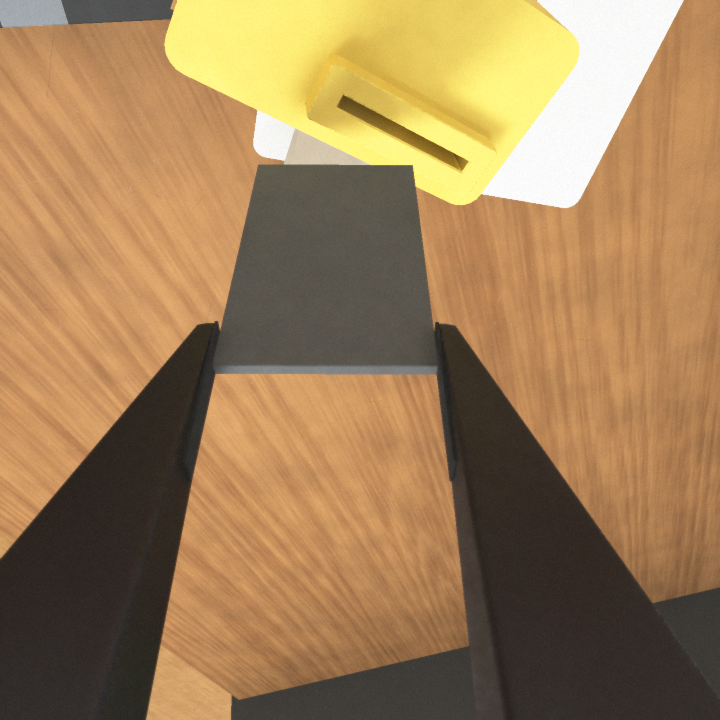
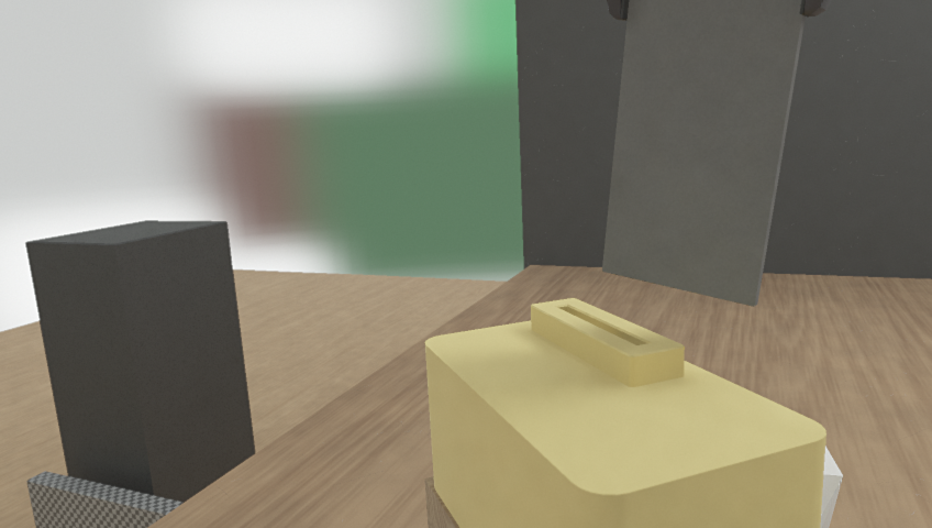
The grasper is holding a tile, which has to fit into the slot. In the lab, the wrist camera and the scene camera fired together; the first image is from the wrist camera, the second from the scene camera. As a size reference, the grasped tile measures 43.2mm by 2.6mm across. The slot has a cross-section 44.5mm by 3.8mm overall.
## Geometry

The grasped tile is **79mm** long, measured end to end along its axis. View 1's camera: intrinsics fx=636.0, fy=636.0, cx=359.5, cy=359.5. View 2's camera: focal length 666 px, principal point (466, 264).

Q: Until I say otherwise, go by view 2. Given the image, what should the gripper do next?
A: Tilt the tile's tail end 6 degrees to the left and 2 degrees further from the camera, pivoting on its tip. Roll it 29 degrees clockwise, as seen from its tail end. Move the tile 0.0209 m to the left and 0.0072 m further from the camera. Then guide it straight in.

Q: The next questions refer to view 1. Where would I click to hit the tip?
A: (335, 168)

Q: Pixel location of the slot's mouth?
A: (406, 135)

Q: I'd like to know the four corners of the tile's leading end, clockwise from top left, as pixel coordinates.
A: (258, 163), (412, 164), (412, 173), (259, 172)

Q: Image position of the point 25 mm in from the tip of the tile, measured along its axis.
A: (333, 217)

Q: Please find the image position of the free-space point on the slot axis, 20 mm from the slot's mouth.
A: (418, 168)

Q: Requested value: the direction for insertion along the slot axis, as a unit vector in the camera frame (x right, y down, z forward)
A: [-0.11, -0.69, 0.71]

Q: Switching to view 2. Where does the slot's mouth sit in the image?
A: (598, 322)

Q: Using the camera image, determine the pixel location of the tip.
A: (674, 287)

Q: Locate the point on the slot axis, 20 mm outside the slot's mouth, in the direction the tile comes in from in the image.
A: (597, 256)

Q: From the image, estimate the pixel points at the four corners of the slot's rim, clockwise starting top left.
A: (556, 306), (566, 304), (649, 342), (637, 344)

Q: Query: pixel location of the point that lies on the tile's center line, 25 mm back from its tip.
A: (686, 196)

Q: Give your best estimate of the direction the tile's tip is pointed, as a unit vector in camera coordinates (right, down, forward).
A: [-0.04, 0.96, 0.26]

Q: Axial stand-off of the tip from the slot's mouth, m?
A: 0.0127 m

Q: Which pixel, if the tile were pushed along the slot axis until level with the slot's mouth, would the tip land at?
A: (673, 331)

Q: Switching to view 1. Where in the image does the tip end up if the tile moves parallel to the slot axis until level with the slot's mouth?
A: (332, 148)
